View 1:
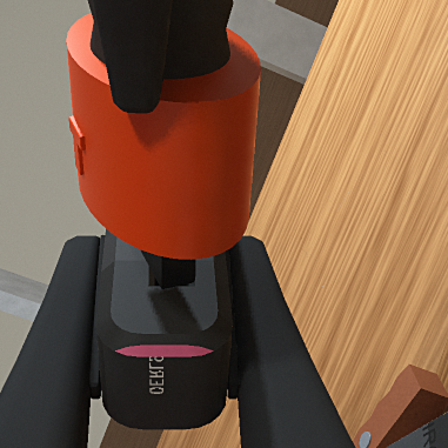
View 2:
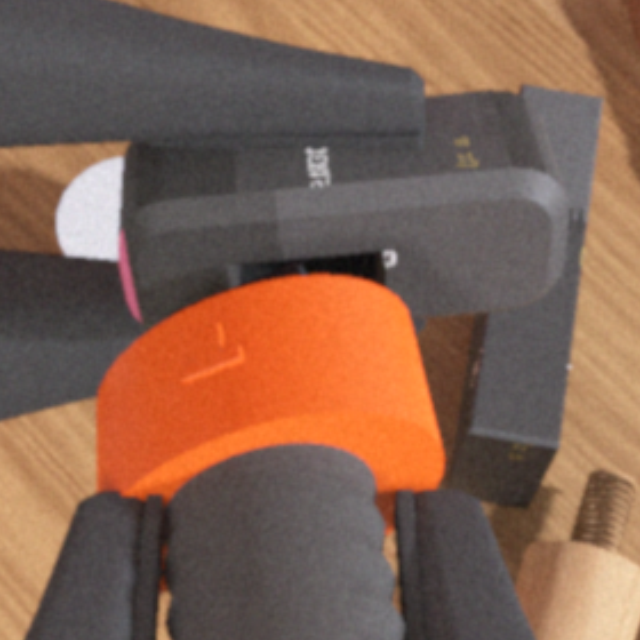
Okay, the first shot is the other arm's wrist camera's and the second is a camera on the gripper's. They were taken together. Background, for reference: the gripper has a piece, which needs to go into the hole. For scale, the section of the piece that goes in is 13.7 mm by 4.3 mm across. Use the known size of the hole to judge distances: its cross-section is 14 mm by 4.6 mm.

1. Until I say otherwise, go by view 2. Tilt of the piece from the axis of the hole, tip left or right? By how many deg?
2.9° left
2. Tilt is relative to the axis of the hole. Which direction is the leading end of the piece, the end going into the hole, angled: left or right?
left
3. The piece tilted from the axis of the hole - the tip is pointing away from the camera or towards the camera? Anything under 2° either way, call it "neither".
neither
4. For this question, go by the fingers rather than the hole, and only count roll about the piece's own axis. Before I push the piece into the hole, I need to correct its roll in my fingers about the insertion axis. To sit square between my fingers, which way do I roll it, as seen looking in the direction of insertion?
Clockwise
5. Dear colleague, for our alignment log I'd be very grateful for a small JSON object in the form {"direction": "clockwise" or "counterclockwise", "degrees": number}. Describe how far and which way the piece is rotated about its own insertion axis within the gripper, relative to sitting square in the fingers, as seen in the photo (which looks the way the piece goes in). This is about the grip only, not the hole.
{"direction": "counterclockwise", "degrees": 23.7}
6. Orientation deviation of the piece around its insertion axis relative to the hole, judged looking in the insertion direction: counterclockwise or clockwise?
counterclockwise
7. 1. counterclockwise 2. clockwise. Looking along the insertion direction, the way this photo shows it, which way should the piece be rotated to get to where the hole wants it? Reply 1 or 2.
2
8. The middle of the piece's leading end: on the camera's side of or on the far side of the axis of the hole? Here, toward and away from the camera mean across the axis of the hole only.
Camera's side
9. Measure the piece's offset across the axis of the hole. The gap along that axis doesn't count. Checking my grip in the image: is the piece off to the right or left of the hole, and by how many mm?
Left, 6.5 mm
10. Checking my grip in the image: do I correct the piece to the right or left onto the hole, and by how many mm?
Right, 6.5 mm
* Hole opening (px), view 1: (171, 250)
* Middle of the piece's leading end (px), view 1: (160, 256)
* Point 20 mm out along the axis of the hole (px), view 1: (172, 120)
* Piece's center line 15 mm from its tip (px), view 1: (159, 152)
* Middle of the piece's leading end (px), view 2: (243, 301)
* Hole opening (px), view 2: (308, 281)
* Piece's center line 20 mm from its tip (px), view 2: (260, 446)
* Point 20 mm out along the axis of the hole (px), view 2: (321, 421)
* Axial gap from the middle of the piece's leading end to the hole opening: 3.9 mm
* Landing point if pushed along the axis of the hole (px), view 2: (242, 276)
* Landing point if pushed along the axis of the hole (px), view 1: (160, 280)
